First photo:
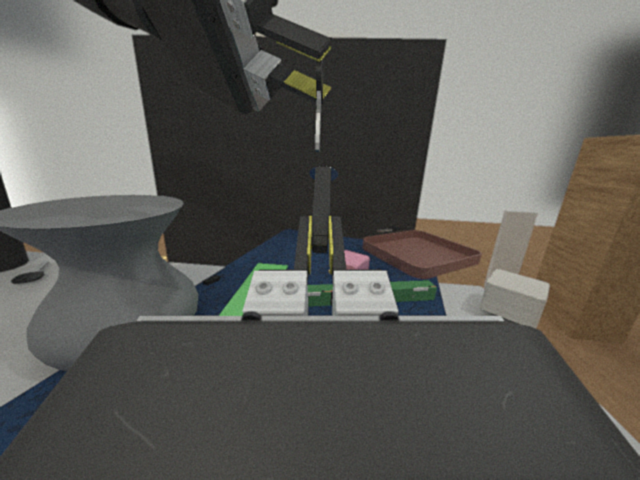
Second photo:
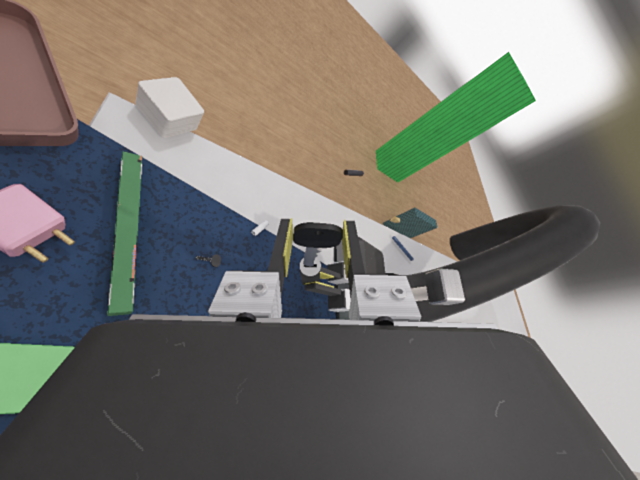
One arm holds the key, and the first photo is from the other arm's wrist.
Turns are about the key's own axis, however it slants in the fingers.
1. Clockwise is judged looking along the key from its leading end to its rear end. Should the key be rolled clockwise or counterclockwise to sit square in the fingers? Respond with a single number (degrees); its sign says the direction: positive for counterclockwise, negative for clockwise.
-0.1
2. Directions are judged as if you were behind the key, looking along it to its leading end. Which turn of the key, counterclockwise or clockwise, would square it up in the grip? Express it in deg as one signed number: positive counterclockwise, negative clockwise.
0.1
